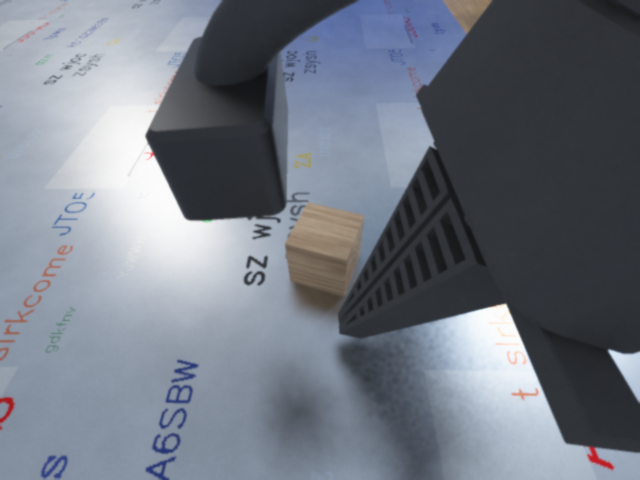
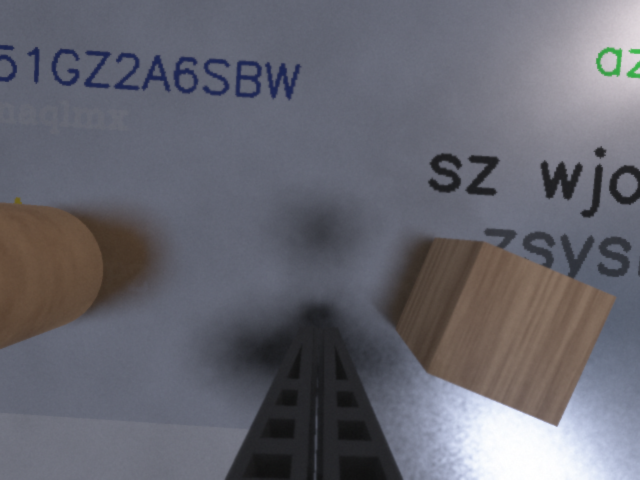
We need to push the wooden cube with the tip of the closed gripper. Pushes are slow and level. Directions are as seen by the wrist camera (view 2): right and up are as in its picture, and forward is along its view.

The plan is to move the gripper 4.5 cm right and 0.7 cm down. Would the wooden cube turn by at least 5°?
Yes
